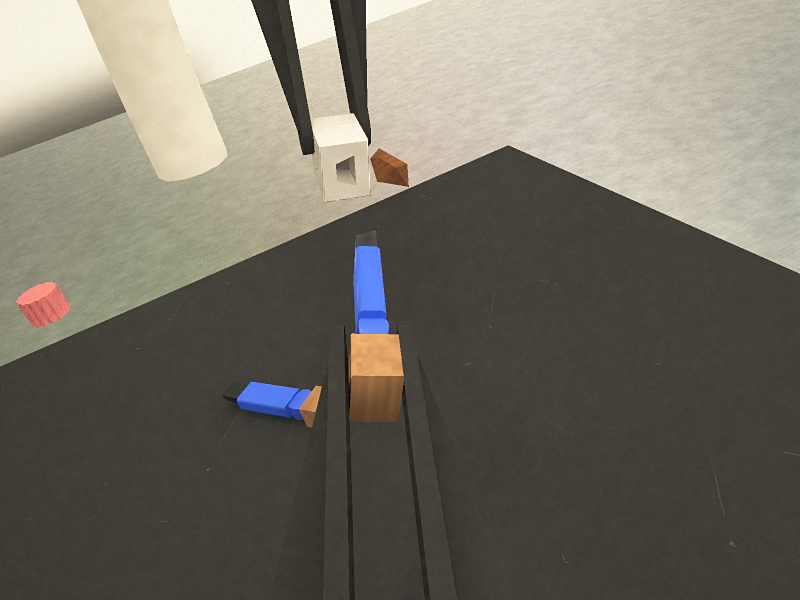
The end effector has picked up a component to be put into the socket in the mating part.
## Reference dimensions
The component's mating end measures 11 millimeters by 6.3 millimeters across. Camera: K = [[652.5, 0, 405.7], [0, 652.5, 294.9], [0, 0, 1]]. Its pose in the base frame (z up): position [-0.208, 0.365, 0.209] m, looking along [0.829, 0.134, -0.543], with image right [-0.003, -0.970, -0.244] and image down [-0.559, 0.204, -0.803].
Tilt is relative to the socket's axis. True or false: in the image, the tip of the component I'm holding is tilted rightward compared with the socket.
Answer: True

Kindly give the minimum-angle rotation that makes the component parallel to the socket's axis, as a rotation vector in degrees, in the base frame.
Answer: [-1, -2, 10]

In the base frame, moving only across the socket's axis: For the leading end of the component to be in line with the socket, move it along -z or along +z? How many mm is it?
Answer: +z, 11.0 mm

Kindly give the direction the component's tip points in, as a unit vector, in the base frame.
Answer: [0.99, 0.06, 0.09]

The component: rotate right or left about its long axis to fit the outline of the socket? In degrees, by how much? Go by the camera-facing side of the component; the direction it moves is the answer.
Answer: left, 7°

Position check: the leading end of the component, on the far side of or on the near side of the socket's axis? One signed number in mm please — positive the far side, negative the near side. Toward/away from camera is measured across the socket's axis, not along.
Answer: +10.8

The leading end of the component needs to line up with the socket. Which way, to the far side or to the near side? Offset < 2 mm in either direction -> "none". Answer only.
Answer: near side
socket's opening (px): x=346, y=171
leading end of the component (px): x=365, y=243
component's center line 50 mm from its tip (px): x=372, y=348
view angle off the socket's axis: 29°
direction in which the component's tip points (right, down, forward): [-0.09, -0.62, 0.78]
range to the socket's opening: 23.2 cm
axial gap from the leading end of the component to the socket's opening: 29.0 mm
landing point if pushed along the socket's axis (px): x=347, y=200
